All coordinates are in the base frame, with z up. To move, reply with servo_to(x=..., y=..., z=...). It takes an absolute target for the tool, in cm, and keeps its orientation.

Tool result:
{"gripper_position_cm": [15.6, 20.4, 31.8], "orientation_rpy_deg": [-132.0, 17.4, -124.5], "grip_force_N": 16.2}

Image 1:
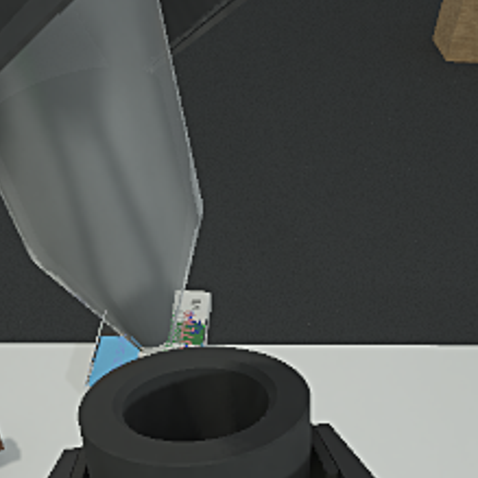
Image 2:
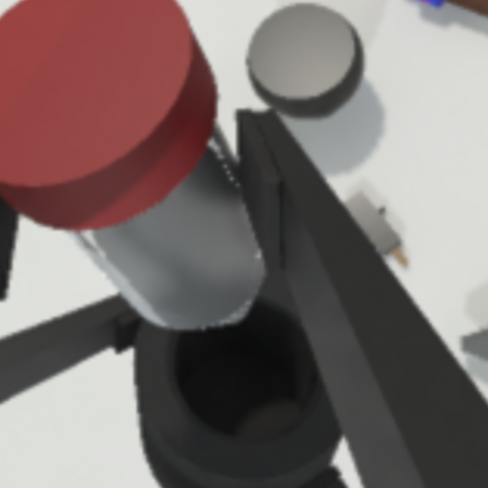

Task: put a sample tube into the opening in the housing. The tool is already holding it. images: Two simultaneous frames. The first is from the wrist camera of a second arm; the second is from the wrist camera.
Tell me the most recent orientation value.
[-132.0, 17.4, -124.5]
